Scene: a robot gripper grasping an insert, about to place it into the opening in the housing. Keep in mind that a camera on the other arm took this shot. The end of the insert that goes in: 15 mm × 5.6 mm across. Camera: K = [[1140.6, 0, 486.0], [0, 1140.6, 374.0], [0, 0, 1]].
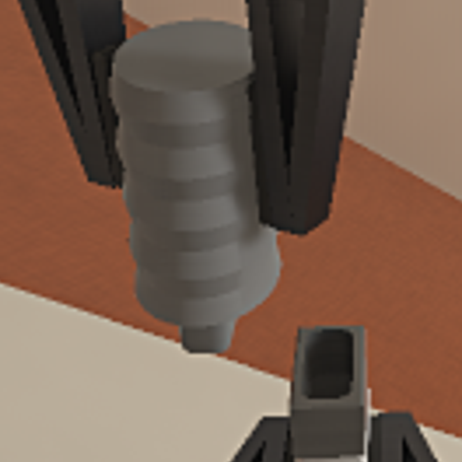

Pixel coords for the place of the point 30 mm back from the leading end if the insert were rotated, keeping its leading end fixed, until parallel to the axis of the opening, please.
(177, 74)
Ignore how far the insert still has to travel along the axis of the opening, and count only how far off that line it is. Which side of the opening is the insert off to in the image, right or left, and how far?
Left, 13.0 mm
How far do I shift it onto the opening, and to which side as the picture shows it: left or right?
13.0 mm to the right
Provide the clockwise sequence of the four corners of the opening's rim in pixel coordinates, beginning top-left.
(306, 330), (354, 328), (352, 397), (299, 399)
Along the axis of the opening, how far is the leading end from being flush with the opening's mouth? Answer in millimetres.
6.7 mm
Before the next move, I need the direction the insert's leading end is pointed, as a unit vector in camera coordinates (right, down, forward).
[-0.06, 0.83, 0.56]
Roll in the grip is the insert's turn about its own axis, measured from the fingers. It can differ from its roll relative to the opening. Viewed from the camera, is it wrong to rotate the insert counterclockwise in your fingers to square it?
Yes
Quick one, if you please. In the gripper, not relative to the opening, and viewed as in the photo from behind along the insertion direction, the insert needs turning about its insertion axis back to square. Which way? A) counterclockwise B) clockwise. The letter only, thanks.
B
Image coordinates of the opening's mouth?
(328, 362)
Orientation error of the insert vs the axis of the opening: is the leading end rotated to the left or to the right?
Left
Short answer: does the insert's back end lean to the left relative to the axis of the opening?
No
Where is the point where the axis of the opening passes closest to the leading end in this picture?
(324, 315)
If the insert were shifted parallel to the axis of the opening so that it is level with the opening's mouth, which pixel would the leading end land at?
(220, 368)
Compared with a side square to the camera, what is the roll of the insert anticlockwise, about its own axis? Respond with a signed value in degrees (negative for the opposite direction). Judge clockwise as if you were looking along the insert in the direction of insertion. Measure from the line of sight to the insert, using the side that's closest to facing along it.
-11
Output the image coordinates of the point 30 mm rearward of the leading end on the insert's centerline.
(193, 74)
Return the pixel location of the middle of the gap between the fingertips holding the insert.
(205, 199)
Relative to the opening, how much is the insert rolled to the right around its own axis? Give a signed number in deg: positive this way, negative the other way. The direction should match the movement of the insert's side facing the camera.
-2
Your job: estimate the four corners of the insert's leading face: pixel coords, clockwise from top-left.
(200, 290), (244, 291), (227, 354), (179, 353)
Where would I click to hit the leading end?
(213, 321)
